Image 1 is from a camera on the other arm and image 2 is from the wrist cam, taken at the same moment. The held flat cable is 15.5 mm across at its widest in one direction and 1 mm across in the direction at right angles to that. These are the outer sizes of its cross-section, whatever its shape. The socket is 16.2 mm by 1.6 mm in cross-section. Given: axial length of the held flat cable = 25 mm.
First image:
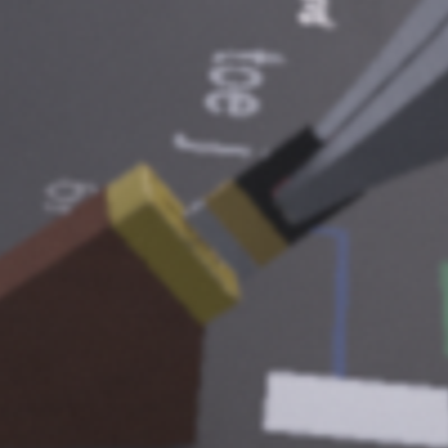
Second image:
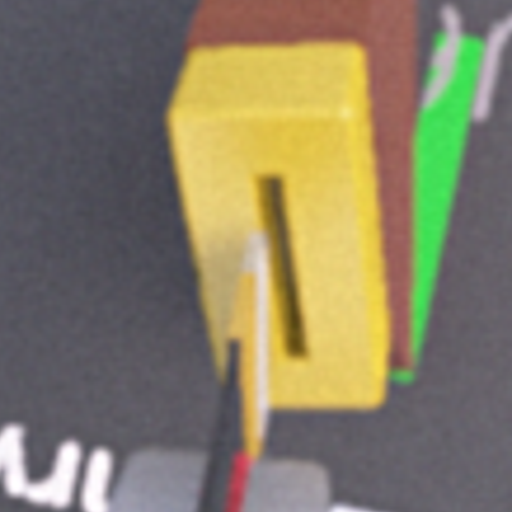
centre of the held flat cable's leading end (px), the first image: (212, 248)
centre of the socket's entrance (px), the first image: (193, 233)
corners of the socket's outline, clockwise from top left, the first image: (164, 197), (220, 262), (221, 267), (165, 202)
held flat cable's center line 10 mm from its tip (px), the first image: (261, 213)
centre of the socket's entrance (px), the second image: (281, 275)
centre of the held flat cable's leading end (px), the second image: (258, 324)
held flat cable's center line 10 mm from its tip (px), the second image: (239, 432)
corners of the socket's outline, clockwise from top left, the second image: (254, 178), (279, 178), (307, 362), (284, 362)
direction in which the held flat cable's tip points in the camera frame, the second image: [0.02, -0.59, 0.80]
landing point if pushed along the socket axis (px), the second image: (260, 312)
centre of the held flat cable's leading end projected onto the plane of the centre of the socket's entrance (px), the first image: (206, 252)
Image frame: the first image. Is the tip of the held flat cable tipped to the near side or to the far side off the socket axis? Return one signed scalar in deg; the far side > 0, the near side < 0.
0
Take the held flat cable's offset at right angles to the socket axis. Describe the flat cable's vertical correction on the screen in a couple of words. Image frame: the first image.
Move it up
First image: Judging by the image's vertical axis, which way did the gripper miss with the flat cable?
Down
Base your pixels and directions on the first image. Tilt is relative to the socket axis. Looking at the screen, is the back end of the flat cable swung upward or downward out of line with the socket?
upward
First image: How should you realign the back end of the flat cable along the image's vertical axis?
Tilt it down
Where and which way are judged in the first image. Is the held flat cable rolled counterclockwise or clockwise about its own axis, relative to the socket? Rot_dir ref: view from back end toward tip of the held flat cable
clockwise
